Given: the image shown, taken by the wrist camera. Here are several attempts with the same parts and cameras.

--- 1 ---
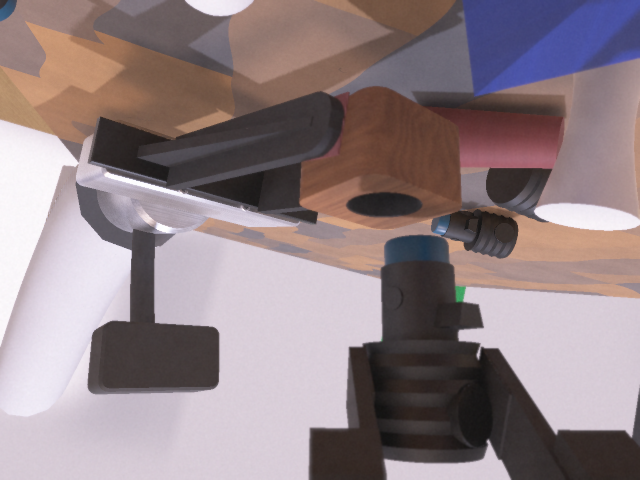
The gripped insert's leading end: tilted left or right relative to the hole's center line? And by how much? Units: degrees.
2° left
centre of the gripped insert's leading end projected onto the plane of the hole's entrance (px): x=415, y=212
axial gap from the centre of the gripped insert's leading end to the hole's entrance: 10 mm

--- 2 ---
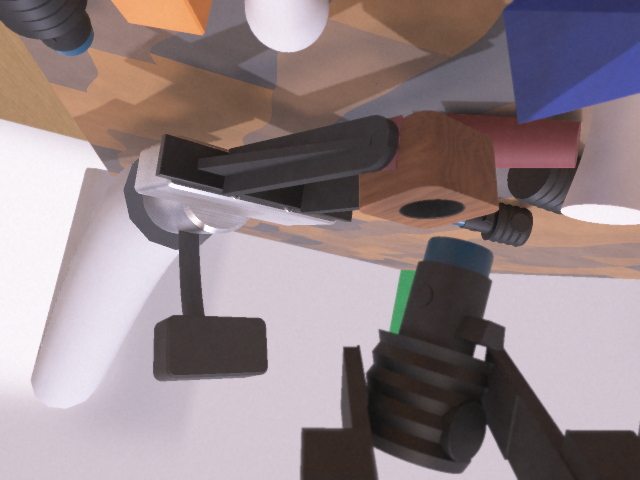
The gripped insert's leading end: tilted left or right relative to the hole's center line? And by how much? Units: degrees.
17° right
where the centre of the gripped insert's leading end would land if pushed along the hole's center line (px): x=457, y=186
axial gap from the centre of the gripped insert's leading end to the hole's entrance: 19 mm

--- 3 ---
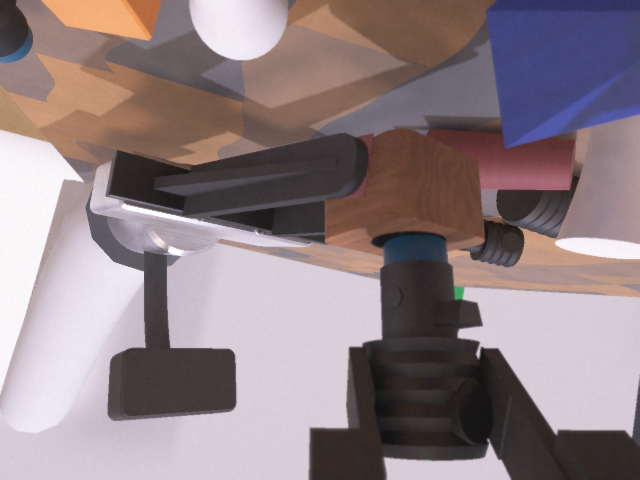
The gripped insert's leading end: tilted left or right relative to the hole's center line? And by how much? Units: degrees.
1° left
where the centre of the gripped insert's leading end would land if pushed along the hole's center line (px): x=414, y=242
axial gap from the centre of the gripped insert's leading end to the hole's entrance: 1 mm
